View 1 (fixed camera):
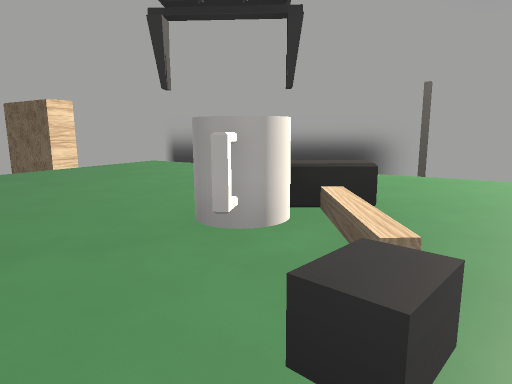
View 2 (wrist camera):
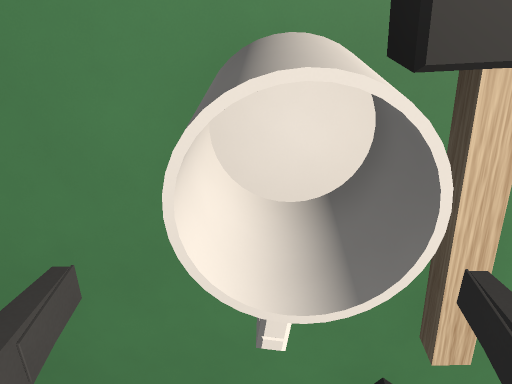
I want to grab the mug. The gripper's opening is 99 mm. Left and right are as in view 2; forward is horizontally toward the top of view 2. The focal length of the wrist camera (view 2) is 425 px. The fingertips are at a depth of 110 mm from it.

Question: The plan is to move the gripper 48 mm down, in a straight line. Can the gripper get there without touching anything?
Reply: No

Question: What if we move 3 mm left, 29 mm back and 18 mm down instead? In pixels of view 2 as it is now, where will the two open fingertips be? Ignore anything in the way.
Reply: [106, 319] and [409, 324]
